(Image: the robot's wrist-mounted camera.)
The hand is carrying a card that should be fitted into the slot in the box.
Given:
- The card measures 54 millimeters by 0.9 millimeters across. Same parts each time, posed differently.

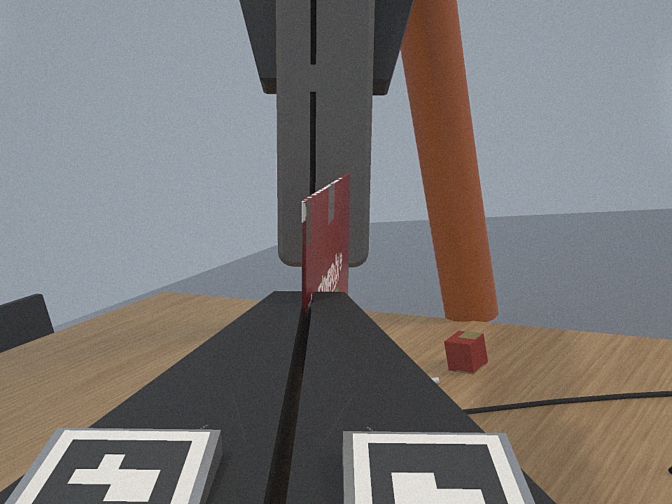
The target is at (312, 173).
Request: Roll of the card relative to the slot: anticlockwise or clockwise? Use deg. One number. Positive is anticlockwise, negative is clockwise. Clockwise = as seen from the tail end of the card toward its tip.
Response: 0

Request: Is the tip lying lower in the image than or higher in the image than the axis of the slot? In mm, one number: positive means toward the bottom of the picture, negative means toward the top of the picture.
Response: 27

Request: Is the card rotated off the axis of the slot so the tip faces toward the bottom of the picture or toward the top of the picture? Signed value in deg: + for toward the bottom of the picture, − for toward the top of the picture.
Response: 0
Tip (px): (347, 252)

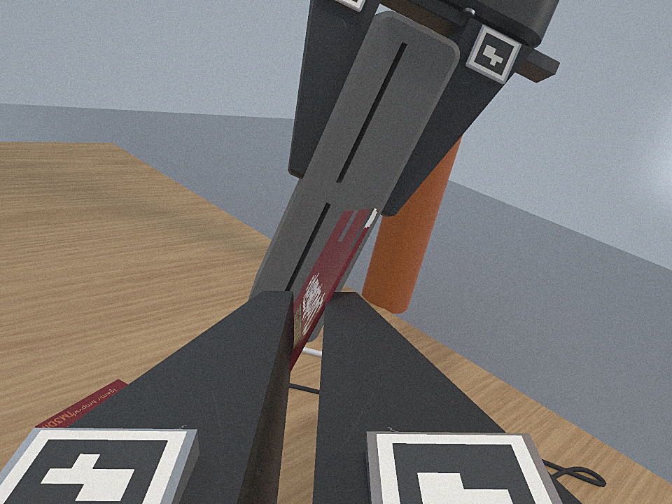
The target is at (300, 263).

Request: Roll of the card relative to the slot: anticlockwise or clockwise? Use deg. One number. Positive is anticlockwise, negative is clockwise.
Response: -4

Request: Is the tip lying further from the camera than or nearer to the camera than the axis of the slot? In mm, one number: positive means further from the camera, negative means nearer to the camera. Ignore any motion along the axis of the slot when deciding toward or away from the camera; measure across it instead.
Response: -7

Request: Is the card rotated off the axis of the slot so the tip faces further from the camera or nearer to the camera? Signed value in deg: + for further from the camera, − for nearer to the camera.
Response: 18
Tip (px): (307, 280)

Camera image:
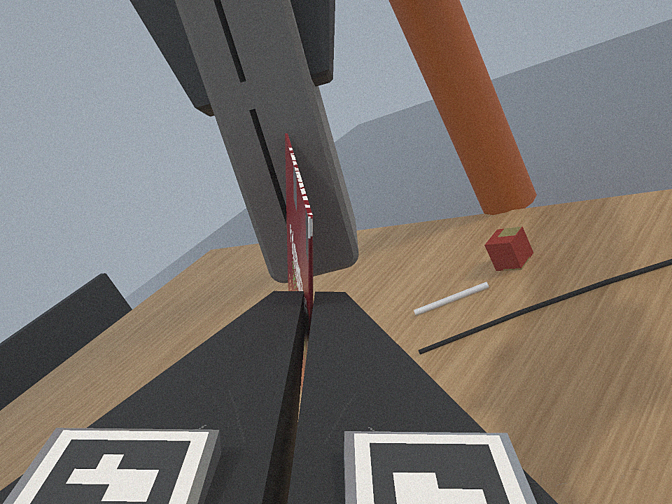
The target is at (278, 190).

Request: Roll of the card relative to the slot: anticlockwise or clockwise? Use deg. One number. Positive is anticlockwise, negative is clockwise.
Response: -16

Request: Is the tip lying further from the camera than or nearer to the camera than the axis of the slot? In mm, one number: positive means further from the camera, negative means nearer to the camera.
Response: 7
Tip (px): (287, 213)

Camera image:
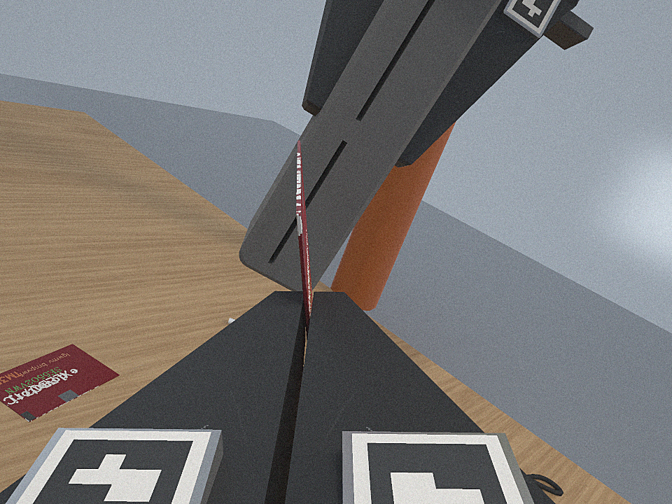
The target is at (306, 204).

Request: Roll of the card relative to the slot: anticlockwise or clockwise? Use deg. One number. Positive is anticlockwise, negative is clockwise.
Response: 35

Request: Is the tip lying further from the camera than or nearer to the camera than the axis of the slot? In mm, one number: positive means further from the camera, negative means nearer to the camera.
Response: 0

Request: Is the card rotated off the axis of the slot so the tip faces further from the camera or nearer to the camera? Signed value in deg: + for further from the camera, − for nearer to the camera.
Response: 1
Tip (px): (305, 219)

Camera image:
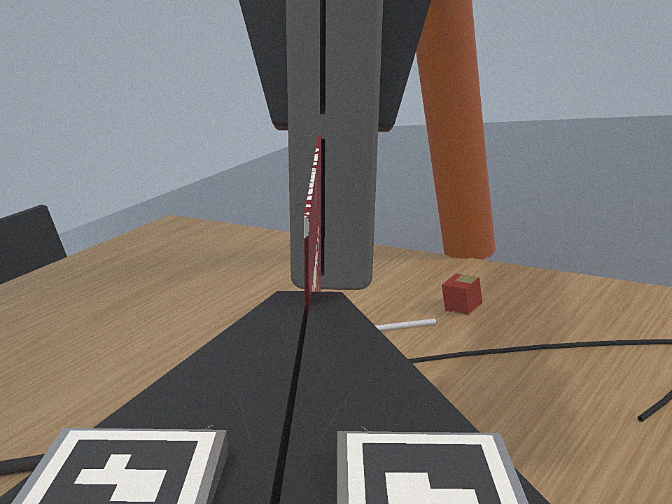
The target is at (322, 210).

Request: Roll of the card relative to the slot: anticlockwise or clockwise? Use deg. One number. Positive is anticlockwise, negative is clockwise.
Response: 0

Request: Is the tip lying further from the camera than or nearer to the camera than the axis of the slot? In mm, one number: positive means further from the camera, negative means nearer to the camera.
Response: -6

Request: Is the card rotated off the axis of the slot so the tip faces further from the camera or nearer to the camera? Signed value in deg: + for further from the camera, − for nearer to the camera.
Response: 0
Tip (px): (319, 214)

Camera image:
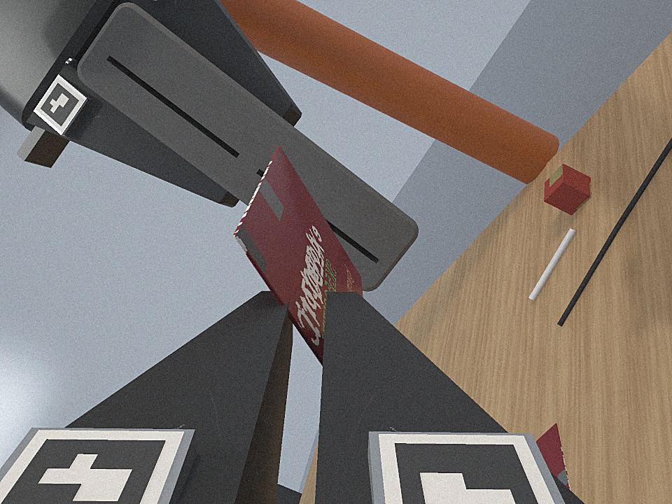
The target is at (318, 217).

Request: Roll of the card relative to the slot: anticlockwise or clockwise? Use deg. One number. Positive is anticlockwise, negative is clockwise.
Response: -22

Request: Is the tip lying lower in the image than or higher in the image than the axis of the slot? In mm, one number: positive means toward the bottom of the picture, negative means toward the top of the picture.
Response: -2

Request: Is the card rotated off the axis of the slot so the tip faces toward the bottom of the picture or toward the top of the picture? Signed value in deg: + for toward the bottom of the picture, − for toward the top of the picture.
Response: -12
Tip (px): (321, 214)

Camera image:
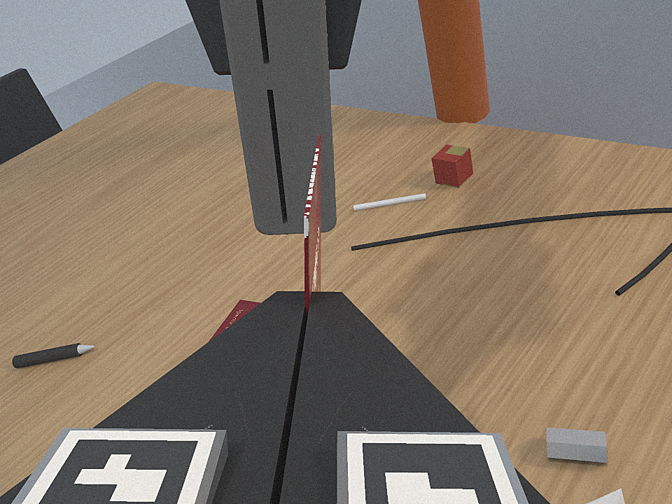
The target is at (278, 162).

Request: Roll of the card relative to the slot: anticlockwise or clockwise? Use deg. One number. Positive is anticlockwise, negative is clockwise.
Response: -3

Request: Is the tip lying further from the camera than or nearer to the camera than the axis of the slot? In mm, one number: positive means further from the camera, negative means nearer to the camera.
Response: 5

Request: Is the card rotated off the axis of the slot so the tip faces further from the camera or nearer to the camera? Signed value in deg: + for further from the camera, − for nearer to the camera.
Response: 15
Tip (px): (319, 214)
